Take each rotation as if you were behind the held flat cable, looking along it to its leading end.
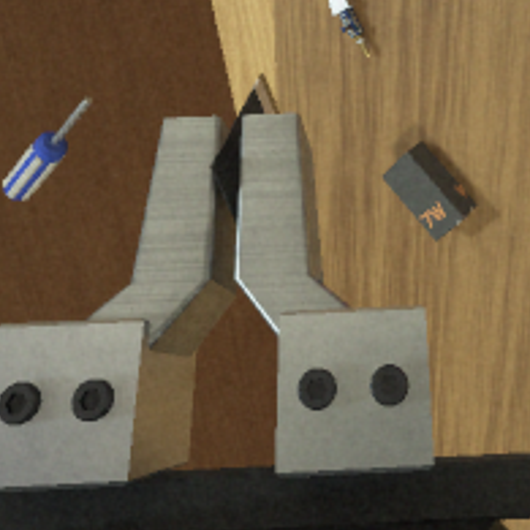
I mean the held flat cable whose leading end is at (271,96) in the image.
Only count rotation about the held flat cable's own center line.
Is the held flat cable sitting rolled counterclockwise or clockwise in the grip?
Counterclockwise

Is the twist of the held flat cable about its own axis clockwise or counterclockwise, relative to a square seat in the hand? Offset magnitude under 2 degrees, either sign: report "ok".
Counterclockwise

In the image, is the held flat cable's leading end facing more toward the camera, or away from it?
Away
